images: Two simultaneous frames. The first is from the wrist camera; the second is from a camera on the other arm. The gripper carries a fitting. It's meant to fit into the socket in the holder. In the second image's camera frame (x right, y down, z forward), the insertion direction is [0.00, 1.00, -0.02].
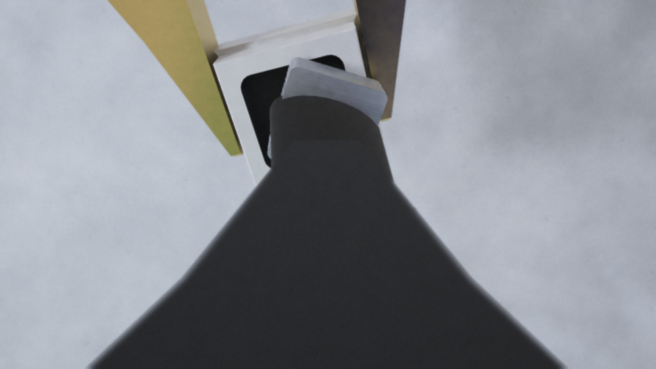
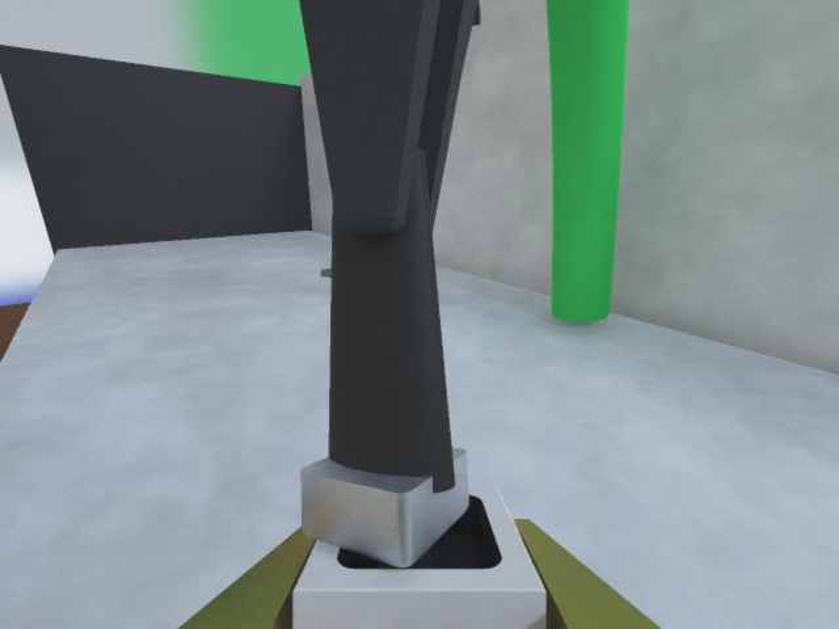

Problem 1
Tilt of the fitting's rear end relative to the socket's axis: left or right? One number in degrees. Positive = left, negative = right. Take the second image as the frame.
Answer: 2

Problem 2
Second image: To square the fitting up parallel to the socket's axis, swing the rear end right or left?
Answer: Right

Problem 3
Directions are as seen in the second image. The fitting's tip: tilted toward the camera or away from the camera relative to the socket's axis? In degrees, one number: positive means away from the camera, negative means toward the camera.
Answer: -1

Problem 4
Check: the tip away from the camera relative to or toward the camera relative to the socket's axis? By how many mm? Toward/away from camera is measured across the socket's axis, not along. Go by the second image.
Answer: 0 mm

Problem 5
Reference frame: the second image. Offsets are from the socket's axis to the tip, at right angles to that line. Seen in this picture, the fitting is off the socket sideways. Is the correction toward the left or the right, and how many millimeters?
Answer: Toward the right, 6 mm

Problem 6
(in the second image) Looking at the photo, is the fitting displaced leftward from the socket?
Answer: Yes

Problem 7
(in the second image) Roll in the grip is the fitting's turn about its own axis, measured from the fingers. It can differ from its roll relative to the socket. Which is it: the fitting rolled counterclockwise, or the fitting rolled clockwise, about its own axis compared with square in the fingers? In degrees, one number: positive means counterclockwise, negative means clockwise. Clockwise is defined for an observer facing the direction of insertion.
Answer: -17

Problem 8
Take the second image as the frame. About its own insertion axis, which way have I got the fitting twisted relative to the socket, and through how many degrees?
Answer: Clockwise, through 31 degrees.

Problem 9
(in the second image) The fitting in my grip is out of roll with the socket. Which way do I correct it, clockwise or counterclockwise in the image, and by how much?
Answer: Counterclockwise, by 31°.

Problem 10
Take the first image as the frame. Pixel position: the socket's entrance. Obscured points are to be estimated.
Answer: (302, 115)

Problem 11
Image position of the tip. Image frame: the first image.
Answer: (324, 111)

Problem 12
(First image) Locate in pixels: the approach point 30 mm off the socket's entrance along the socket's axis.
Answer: (298, 158)

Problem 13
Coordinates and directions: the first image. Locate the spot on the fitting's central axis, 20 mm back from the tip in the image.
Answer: (328, 137)

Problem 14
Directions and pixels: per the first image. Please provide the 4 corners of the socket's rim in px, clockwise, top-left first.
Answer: (236, 78), (341, 51), (364, 150), (268, 172)

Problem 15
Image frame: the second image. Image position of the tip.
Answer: (389, 521)

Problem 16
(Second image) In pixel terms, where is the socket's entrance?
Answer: (419, 525)

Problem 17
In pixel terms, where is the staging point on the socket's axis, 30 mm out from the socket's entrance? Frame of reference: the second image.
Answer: (419, 374)

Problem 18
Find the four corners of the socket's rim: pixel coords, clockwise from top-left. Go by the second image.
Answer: (358, 494), (480, 494), (506, 569), (332, 569)

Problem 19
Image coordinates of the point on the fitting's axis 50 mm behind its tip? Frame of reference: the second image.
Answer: (380, 273)

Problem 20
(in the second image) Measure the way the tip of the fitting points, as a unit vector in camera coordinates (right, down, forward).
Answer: [0.04, 1.00, -0.03]

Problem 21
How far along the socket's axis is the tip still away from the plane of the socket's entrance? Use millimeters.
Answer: 1 mm

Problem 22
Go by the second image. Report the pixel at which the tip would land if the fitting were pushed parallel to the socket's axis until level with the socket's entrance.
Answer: (389, 524)

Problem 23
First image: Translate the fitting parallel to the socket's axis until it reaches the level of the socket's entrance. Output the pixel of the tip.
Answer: (324, 110)

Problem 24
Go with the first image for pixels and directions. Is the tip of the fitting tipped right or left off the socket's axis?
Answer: Left

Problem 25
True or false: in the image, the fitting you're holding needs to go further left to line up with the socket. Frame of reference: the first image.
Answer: True

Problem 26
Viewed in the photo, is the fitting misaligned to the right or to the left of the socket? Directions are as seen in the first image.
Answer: Right
